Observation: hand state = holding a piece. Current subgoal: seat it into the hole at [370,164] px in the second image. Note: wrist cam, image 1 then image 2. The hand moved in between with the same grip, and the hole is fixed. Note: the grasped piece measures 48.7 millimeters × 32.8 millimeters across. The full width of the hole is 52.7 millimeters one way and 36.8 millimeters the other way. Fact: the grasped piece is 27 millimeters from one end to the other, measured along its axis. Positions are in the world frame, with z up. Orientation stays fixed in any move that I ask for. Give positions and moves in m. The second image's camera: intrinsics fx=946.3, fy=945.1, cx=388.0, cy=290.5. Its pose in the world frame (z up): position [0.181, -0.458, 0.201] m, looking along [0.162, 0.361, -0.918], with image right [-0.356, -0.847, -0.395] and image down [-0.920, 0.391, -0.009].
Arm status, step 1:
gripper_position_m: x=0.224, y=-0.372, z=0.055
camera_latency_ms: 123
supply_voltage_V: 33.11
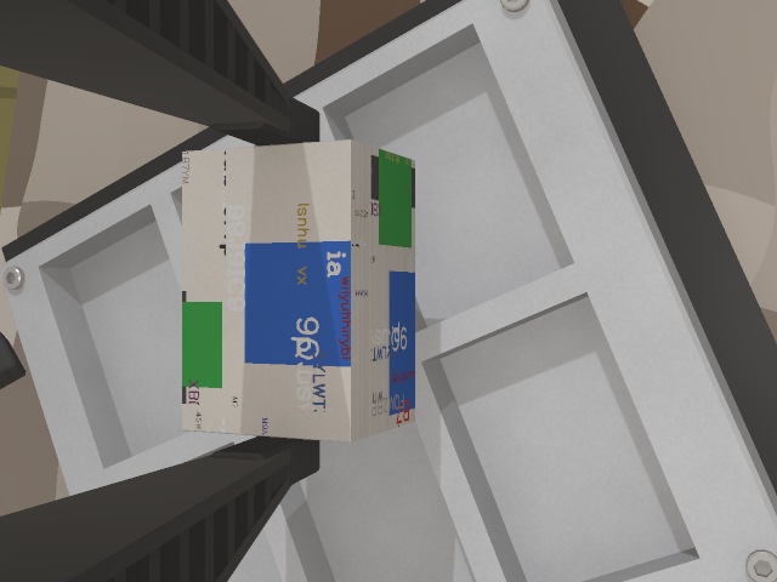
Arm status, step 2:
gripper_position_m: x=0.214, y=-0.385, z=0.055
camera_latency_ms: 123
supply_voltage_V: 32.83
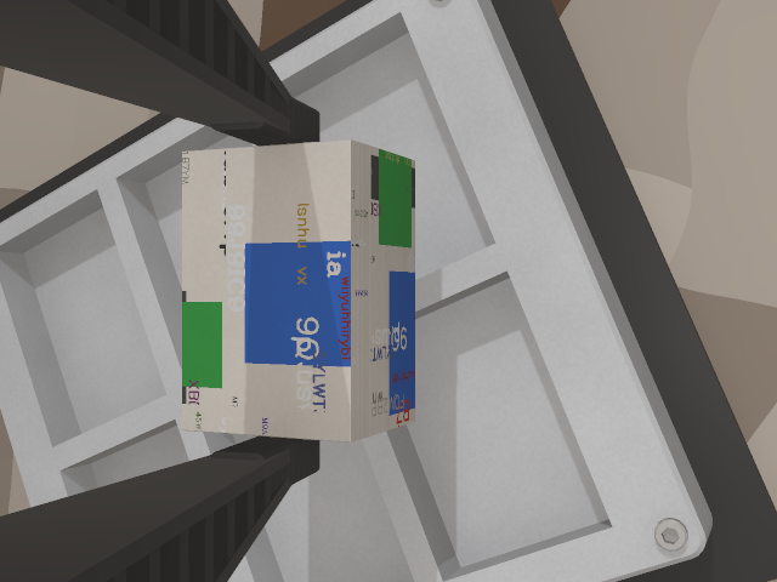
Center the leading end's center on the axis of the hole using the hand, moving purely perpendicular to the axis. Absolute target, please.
x=0.239, y=-0.395, z=0.055
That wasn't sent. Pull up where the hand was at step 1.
x=0.224, y=-0.372, z=0.055
